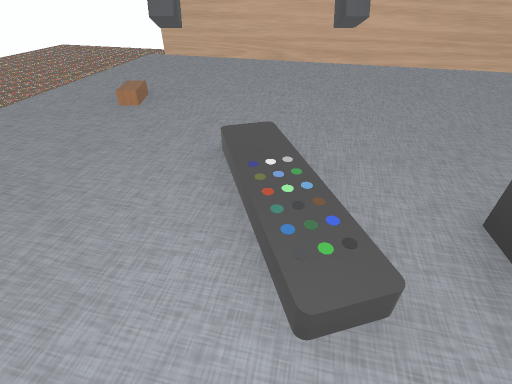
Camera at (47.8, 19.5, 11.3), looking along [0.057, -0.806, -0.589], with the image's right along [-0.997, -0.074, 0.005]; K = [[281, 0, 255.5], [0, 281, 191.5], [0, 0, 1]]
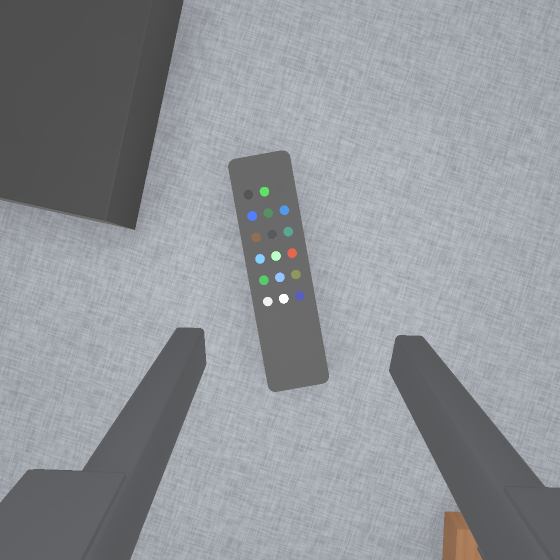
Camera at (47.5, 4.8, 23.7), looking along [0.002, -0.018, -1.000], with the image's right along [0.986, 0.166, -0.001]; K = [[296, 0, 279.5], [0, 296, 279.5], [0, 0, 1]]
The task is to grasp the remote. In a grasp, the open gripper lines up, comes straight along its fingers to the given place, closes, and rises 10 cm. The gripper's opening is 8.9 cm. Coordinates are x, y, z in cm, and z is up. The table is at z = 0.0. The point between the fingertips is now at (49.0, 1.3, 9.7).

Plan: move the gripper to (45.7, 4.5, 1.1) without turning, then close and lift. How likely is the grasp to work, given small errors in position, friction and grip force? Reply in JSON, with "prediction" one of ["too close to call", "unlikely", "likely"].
{"prediction": "likely"}

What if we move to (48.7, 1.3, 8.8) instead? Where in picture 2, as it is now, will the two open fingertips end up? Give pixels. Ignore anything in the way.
(205, 342) and (380, 349)

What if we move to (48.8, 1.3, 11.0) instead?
(193, 355) and (399, 362)

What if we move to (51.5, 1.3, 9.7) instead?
(257, 356) and (443, 363)

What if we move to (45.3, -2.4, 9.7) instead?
(117, 413) and (302, 419)
